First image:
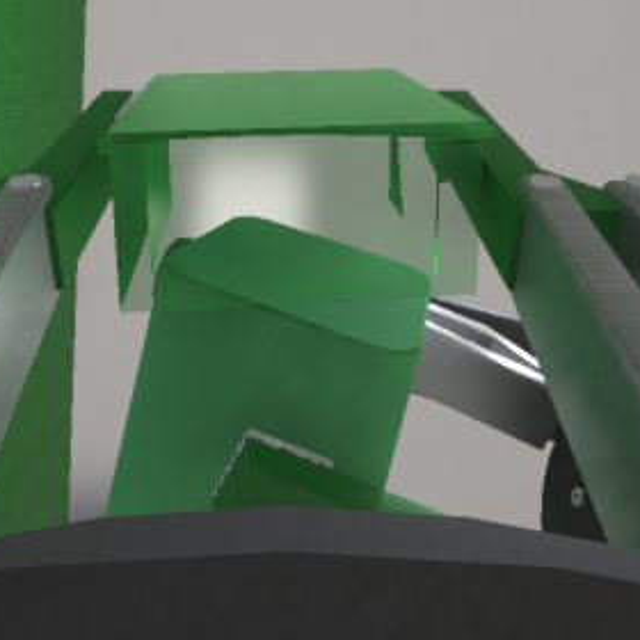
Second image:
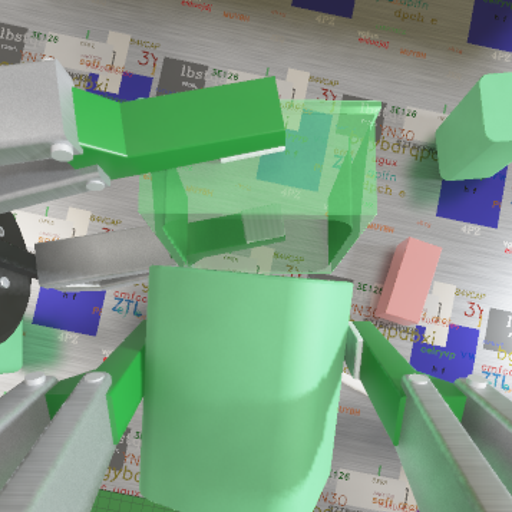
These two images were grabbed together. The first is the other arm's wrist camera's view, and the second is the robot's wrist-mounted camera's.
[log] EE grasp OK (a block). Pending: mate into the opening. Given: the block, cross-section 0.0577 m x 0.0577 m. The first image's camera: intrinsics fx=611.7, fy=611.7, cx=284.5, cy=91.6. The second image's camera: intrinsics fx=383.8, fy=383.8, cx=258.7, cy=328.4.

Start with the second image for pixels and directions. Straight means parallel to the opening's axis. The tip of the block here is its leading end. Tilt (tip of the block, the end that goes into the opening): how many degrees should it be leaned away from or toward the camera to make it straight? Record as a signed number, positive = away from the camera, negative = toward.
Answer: 15°
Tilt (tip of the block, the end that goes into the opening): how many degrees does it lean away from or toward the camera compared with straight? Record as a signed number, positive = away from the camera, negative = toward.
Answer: -15°
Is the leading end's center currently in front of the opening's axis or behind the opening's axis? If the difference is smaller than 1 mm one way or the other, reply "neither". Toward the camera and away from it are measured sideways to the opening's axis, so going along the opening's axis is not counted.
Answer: In front
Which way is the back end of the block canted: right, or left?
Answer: It's canted left.
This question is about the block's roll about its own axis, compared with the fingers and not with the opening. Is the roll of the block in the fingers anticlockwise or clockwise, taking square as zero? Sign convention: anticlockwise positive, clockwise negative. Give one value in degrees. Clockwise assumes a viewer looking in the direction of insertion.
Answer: 22
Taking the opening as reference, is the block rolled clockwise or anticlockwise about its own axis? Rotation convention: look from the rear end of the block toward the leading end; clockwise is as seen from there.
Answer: Anticlockwise
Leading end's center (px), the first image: (310, 268)
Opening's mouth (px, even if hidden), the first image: (287, 232)
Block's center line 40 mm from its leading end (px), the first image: (272, 422)
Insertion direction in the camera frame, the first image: [-0.01, -0.98, -0.18]
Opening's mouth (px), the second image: (257, 250)
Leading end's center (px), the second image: (260, 274)
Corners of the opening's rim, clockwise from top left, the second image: (155, 218), (360, 220), (324, 272), (190, 271)
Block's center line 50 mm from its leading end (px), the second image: (248, 413)
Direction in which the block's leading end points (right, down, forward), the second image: [0.09, -0.99, -0.15]
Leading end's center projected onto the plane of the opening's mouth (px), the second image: (260, 246)
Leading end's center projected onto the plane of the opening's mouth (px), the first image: (309, 229)
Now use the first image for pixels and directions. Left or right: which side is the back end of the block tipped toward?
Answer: Left
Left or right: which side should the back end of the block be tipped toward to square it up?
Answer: Right
